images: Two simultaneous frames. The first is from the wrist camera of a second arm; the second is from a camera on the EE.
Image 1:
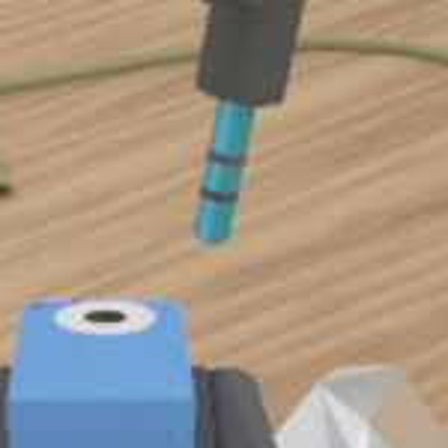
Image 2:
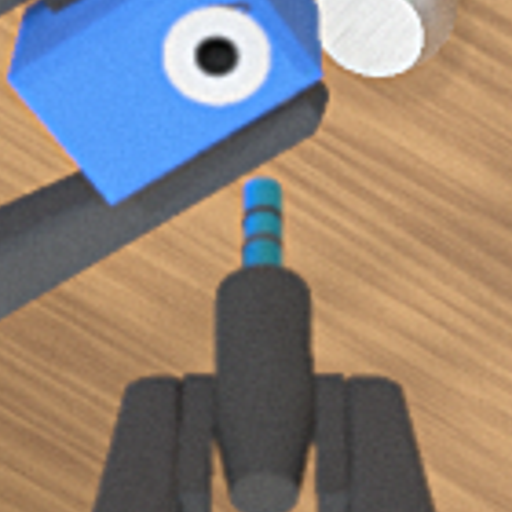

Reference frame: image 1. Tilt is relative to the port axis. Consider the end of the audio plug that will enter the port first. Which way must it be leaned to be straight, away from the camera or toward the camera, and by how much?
Toward the camera, 6°
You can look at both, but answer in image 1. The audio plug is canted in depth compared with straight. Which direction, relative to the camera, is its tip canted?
Away from the camera
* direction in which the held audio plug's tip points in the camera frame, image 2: [-0.01, -0.70, 0.71]
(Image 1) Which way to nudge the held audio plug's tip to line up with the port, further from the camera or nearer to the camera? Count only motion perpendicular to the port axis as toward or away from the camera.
further
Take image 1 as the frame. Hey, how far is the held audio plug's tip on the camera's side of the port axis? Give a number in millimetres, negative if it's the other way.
1.3
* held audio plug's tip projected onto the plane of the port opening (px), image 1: (208, 322)
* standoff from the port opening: 8.0 mm
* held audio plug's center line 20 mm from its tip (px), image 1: (252, 24)
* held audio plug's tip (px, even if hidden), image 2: (262, 188)
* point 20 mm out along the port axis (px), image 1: (104, 105)
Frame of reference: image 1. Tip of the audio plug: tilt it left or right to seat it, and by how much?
Right by 9°
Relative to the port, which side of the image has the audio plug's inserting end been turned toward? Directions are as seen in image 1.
Left
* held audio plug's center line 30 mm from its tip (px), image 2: (264, 443)
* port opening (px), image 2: (216, 56)
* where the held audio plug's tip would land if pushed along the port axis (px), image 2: (262, 144)
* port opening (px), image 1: (105, 317)
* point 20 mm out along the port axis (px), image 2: (211, 166)
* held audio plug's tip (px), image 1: (210, 239)
